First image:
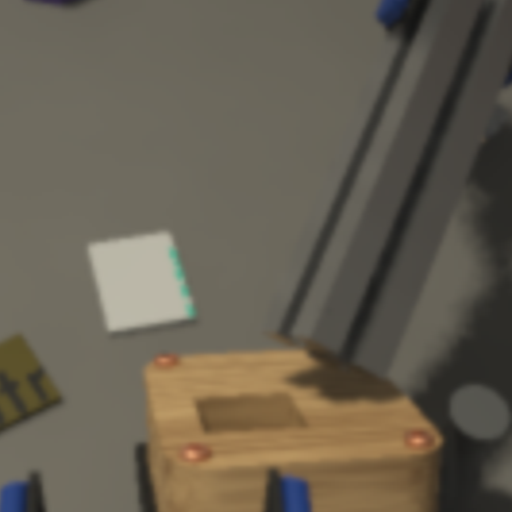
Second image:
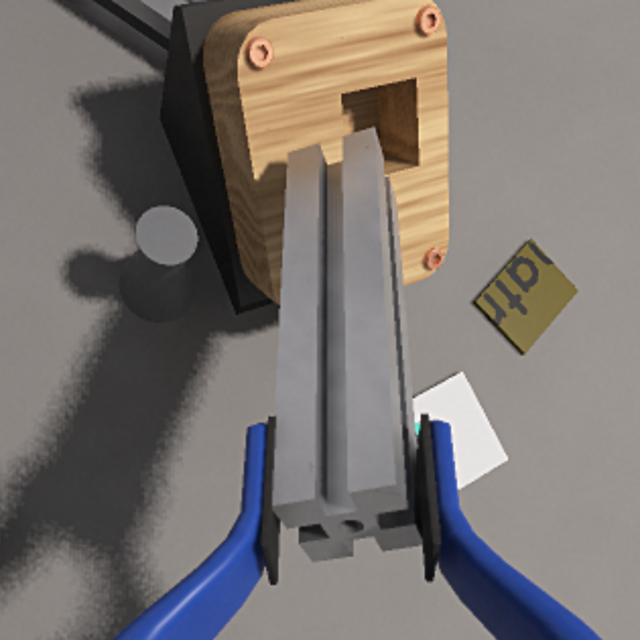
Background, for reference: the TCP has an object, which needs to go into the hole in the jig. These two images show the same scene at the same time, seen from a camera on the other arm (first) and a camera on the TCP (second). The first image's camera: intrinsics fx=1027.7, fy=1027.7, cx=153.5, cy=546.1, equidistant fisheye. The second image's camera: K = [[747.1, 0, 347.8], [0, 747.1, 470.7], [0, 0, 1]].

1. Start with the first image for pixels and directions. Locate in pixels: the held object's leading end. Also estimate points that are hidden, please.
(321, 355)

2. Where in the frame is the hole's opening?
(248, 411)

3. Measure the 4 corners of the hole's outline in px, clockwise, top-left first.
(192, 398), (288, 392), (309, 426), (204, 433)

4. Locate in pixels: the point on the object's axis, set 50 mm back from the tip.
(409, 143)

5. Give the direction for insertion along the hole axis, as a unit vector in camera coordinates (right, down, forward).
[0.04, 0.89, 0.46]

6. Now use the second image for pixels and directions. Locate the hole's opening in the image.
(382, 131)

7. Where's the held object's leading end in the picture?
(344, 178)

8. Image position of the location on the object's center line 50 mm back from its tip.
(347, 337)

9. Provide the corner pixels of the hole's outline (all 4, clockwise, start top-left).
(340, 93), (416, 77), (419, 166), (349, 184)

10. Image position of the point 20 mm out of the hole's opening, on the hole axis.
(427, 148)

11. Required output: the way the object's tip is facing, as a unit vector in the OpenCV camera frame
[-0.01, -0.83, 0.56]

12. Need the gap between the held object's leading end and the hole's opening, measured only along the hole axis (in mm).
9.5 mm

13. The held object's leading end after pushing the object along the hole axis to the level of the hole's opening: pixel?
(325, 169)

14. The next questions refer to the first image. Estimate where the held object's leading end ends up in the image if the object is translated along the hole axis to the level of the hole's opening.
(320, 398)

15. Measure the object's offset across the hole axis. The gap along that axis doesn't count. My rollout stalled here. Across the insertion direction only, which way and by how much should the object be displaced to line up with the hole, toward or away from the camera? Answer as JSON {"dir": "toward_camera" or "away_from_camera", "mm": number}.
{"dir": "toward_camera", "mm": 8.2}

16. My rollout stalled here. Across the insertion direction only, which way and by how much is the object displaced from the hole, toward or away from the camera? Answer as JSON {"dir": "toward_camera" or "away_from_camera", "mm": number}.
{"dir": "away_from_camera", "mm": 8.2}

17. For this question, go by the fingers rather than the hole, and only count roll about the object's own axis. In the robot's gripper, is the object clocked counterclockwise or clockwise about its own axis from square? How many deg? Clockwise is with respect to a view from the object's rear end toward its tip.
counterclockwise, 16.5°

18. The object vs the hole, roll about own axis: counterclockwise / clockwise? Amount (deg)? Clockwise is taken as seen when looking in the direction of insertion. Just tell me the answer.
counterclockwise, 16.5°

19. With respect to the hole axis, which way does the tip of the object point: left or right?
left

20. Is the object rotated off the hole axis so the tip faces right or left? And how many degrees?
left, 22.7°

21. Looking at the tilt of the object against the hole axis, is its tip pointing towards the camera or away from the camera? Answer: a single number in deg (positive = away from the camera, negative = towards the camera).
-25.4

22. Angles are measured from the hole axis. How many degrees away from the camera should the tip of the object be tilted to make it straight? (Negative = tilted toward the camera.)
25.4°

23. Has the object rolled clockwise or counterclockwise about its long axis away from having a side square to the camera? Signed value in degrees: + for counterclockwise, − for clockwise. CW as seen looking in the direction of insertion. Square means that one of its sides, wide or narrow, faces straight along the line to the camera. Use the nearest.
+31.5
